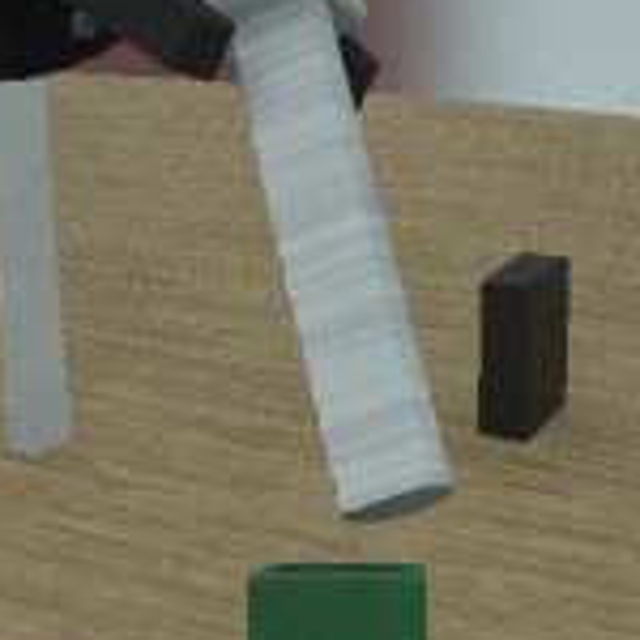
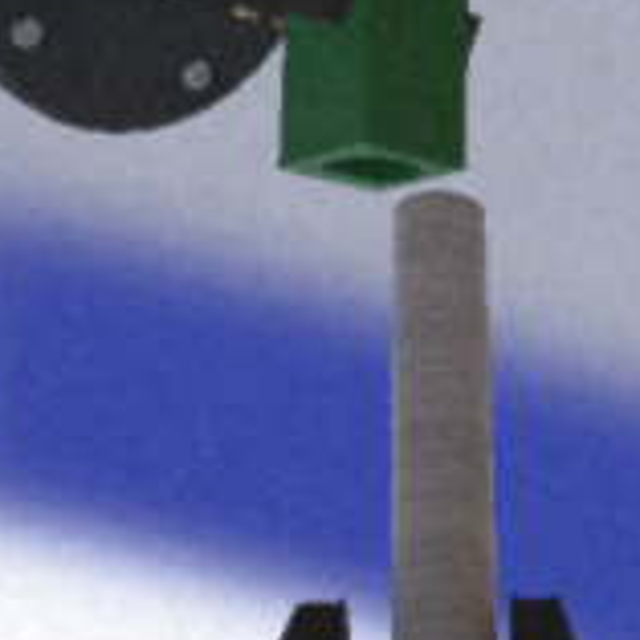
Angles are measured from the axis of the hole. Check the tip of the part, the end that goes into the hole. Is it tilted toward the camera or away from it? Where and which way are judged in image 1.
Toward the camera

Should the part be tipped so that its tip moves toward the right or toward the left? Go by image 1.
Its tip should move toward the left.

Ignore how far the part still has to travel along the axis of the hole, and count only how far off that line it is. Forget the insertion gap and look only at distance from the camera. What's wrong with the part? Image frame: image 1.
Too far from the camera.

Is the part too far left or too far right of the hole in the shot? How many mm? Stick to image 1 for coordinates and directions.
Right, 6 mm

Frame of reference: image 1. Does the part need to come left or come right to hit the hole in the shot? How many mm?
Left, 6 mm
